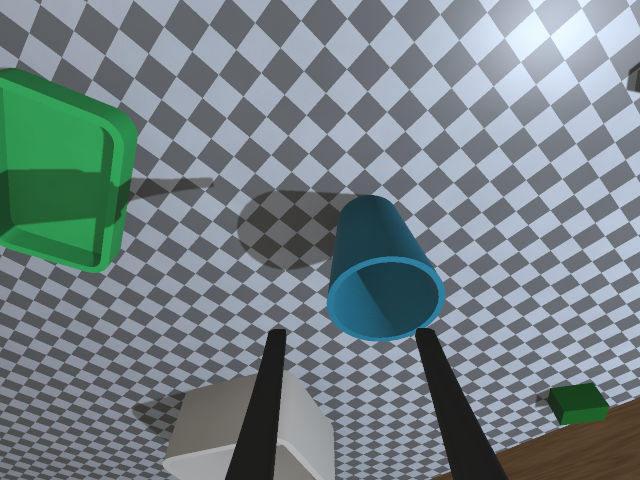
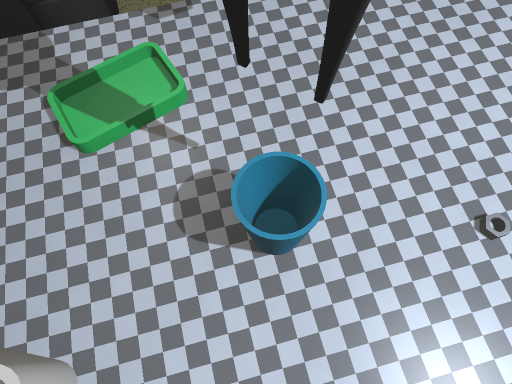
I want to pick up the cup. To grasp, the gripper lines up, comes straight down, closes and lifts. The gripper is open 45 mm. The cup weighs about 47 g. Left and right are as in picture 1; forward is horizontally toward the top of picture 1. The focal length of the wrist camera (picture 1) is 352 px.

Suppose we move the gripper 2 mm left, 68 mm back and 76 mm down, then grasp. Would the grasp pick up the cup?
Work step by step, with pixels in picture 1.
Open fingertips: [297, 311] and [368, 310]
Their height above the table: 62 mm
Way in: a finger hits the cup at [379, 338].
Answer: No

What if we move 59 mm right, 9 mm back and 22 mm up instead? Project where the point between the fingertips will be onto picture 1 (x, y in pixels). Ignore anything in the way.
[542, 408]

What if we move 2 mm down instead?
[350, 329]

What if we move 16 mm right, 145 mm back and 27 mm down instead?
[361, 451]

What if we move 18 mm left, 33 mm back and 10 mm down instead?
[302, 367]
